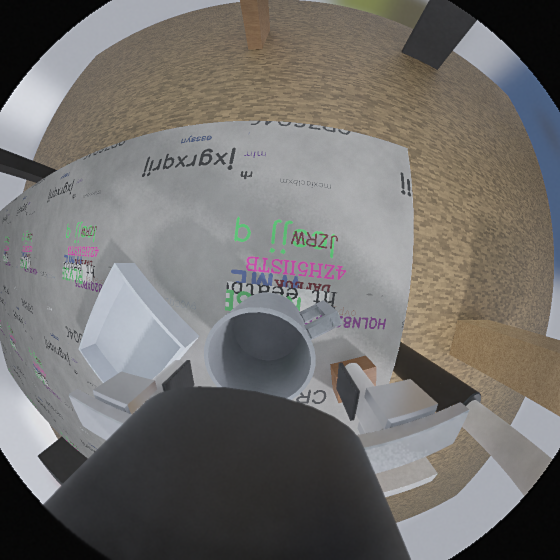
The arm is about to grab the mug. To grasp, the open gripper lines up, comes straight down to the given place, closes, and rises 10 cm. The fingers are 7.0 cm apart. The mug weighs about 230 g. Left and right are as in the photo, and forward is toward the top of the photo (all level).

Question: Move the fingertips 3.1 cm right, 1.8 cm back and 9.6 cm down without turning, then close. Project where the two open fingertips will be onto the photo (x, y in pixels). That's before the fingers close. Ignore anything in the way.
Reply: [268, 343] and [342, 341]

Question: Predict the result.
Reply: It's held firmly, and lifts cleanly.

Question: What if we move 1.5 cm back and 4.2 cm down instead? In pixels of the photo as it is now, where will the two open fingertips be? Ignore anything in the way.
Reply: [219, 364] and [320, 365]

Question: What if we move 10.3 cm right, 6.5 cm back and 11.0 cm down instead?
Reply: [336, 376] and [392, 369]

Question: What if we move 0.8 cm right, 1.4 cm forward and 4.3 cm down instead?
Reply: [227, 324] and [334, 323]

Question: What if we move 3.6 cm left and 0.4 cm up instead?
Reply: [134, 364] and [260, 381]

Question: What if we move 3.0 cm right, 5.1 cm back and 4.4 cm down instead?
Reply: [264, 405] and [354, 400]

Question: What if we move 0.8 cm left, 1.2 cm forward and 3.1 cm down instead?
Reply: [199, 331] and [312, 332]

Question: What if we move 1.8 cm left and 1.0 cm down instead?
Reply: [171, 360] and [297, 368]
